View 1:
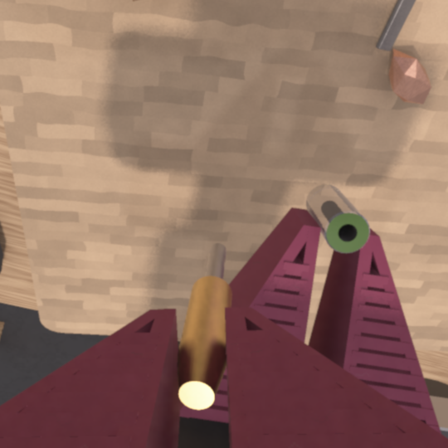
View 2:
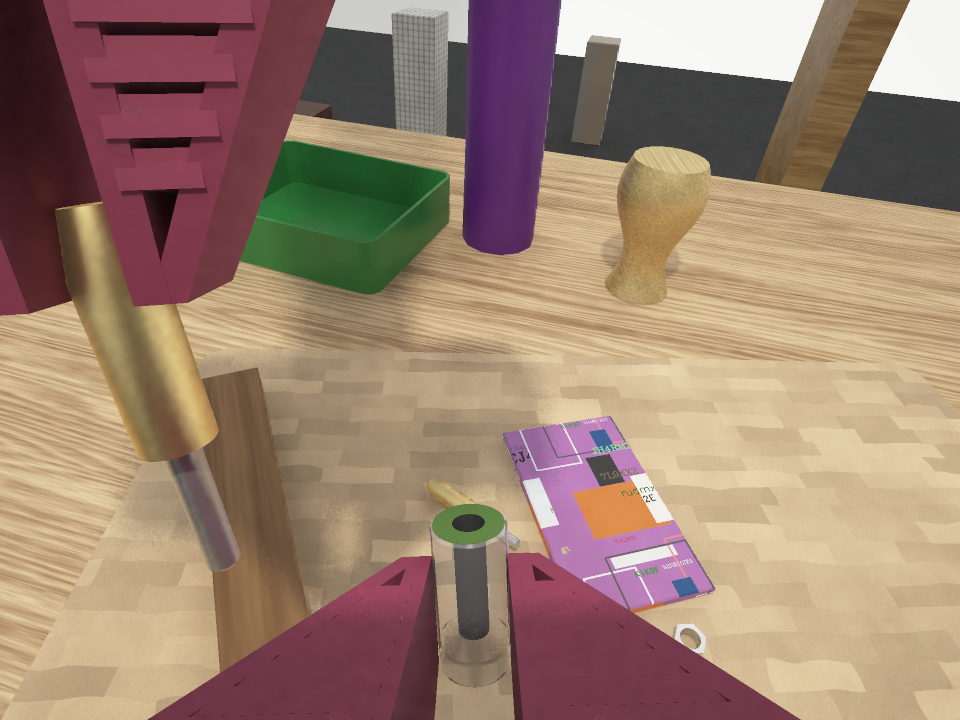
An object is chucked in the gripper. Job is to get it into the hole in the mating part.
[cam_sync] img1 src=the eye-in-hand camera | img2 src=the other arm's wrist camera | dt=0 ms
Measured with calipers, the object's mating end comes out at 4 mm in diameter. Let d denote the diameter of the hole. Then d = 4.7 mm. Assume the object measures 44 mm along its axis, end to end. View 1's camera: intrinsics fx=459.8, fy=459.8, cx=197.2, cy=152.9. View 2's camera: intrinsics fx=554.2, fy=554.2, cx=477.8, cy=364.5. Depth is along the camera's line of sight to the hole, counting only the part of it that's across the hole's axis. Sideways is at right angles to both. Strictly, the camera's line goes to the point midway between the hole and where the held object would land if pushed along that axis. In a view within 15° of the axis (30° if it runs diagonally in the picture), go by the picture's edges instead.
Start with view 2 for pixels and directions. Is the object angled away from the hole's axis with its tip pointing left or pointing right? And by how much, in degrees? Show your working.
Tip at (225, 563)
30 mm back along its center line: (141, 343)
If it were straight, that would be at (179, 331)
The difference has a component of 31.8 px left
At about 10.24 px/mm, that's 31.8 / 10.24 = 3.1 mm
Its rear end leans asin(3.1 / 30) = 6° that way, so its tip points right
Answer: 6° right
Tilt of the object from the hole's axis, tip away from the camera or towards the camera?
away
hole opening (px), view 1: (347, 232)
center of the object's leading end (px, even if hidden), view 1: (218, 249)
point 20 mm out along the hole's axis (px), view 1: (376, 271)
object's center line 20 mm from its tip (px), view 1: (210, 299)
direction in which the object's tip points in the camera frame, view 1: [0.12, -0.32, 0.94]
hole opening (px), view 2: (468, 522)
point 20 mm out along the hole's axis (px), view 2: (461, 388)
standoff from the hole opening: 0.9 mm
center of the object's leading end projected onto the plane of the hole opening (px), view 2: (226, 569)
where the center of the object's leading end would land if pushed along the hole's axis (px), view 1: (218, 247)
